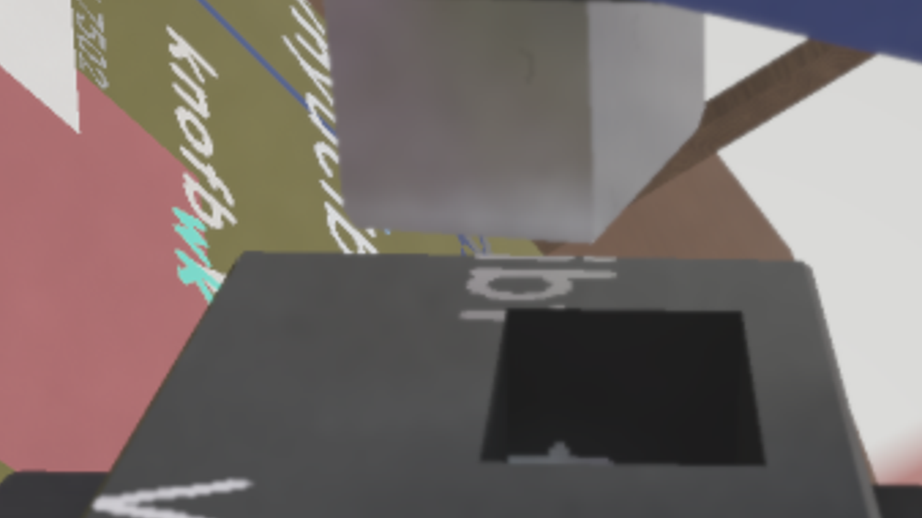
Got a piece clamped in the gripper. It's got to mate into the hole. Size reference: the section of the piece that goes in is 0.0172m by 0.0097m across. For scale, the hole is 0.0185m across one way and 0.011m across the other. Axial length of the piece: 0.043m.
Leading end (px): [539, 174]
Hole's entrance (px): [623, 379]
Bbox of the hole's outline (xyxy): [479, 307, 766, 466]
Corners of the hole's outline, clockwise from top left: [506, 307], [742, 311], [766, 466], [479, 462]
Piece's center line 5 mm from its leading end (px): [533, 48]
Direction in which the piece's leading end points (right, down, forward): [0.02, 0.87, 0.49]
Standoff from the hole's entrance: 9 mm
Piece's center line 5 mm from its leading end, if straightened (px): [538, 48]
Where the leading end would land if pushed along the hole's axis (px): [540, 376]
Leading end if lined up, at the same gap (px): [627, 177]
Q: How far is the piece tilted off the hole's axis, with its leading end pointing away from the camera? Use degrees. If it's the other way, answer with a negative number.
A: 1
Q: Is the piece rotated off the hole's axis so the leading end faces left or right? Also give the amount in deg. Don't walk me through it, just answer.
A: Right, 2°
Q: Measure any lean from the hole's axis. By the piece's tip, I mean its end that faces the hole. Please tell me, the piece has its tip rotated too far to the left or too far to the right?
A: Too far to the right.
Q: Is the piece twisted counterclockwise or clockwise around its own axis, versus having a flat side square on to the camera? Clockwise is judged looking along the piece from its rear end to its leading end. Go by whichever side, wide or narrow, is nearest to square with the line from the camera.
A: Clockwise
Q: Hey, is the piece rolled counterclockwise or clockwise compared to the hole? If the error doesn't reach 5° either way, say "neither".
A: Clockwise
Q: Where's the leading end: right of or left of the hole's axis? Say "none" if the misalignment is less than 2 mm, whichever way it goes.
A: Left
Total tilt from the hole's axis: 2°
